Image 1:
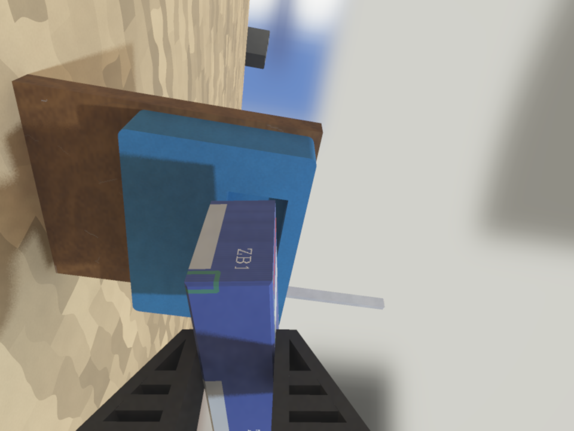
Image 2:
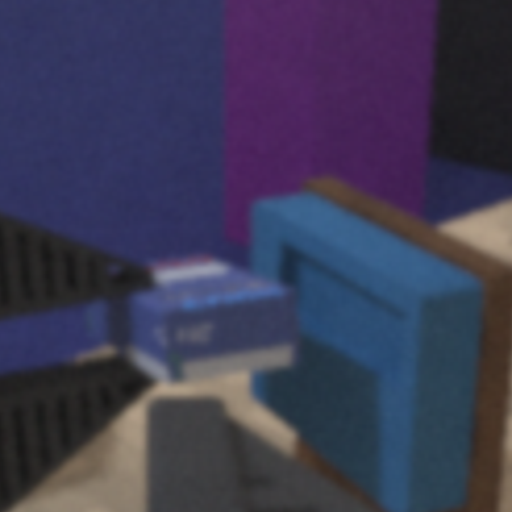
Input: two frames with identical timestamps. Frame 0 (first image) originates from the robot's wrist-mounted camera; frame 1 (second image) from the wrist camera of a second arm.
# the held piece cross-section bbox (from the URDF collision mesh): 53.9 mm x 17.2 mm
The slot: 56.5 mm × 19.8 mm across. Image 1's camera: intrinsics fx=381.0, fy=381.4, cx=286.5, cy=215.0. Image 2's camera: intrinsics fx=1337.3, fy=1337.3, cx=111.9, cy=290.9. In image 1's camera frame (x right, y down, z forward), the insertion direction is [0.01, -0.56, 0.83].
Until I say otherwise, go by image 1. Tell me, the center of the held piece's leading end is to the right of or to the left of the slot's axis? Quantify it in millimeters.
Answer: 1.0 mm right

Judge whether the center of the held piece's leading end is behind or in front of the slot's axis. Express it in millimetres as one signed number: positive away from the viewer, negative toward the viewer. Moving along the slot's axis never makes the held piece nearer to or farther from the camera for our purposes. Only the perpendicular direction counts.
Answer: -10.5

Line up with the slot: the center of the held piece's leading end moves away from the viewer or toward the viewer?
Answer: away

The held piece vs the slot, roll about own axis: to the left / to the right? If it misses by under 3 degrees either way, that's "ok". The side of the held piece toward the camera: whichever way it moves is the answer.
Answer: left

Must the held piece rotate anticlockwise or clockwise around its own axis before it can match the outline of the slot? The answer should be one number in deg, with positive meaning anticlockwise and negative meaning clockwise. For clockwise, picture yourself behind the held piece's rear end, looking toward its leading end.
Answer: -10

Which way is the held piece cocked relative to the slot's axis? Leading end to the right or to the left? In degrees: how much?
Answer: 1 degree left

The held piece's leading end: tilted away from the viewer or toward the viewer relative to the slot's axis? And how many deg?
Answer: 3 degrees away

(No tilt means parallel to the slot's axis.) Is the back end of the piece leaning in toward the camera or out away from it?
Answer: toward
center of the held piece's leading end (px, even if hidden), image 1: (249, 276)
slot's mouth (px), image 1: (248, 262)
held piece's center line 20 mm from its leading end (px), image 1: (243, 327)
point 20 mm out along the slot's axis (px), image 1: (242, 303)
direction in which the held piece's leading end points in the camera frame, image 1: [-0.01, -0.51, 0.86]
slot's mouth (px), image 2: (336, 310)
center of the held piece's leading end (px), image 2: (250, 305)
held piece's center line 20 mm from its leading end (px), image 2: (175, 316)
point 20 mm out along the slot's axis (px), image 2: (265, 324)
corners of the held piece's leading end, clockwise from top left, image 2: (206, 258), (297, 292), (300, 359), (209, 316)
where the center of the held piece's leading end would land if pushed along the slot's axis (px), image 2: (314, 293)
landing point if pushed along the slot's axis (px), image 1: (254, 239)

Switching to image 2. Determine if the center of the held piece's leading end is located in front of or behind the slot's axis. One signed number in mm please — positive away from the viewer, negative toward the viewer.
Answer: 9.0
